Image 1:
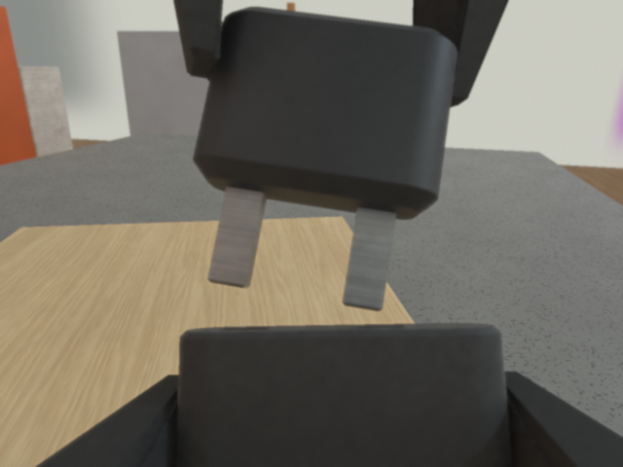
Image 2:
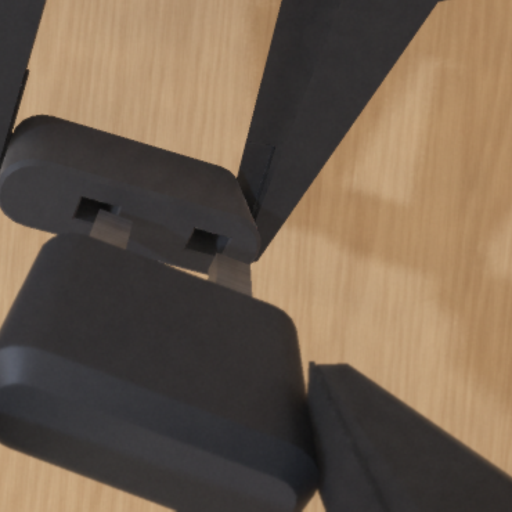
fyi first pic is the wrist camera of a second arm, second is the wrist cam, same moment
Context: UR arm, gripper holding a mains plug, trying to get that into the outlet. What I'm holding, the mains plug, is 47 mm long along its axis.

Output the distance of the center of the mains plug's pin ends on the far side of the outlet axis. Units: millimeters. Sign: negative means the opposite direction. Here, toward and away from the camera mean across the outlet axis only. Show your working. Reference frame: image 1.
Image 1: tip at (294, 296), outlet at (311, 327)
Image 2: tip at (171, 244), outlet at (153, 229)
Let g be the gap along the axis, d the offset away from image 1's camera, and s the offset to the right in image 1
s ≈ -2.8 mm
In image 1 it looks 5.0 mm out along the axis: 1.0 g + 0.07 d = 5.0
In image 2 it looks 3.1 mm out along the axis: 0.55 g + 0.77 d - 0.32 s = 3.1
Solving: g = 5.1 mm, d = -0.7 mm
Answer: -0.7
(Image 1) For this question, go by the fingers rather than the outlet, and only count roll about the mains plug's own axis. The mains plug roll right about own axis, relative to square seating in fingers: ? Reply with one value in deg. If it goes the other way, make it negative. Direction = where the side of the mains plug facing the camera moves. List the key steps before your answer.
Across its tip, its midline runs from (210, 282) to (380, 311)
Square in the fingers, that would run from (207, 282) to (372, 310)
So it's rolled about 21° left
Answer: -21
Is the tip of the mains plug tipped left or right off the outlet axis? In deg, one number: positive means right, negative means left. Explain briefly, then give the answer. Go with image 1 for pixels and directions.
Tip at (294, 296)
30 mm back along its center line: (324, 123)
If it were straight, that would be at (291, 121)
The difference has a component of 32.6 px right
At about 5.79 px/mm, that's 32.6 / 5.79 = 5.6 mm
Its back end leans asin(5.6 / 30) = 11° that way, so its tip points left
Answer: -11
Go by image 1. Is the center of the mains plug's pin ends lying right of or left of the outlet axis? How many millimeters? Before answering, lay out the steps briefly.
Tip at (294, 296), outlet at (311, 327)
Gap along the axis ≈ 5.0 mm
Pushed straight in, it lands at (294, 328)
Its miss has a component of 17.1 px left
Scale that way ≈ 6.17 px/mm
Offset = 17.1 / 6.17 = 2.8 mm
Answer: Left, 2.8 mm
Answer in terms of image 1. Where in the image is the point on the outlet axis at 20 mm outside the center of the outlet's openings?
(309, 207)
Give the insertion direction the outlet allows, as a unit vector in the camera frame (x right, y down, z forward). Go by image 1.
[0.02, 0.99, -0.14]
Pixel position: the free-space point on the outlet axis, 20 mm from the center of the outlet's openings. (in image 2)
(162, 298)
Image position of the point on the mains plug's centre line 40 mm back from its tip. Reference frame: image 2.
(145, 416)
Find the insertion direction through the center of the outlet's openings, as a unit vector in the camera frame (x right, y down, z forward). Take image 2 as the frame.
[-0.02, -0.48, 0.88]
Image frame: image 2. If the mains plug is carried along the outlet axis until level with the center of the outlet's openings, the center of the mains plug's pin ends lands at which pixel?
(168, 229)
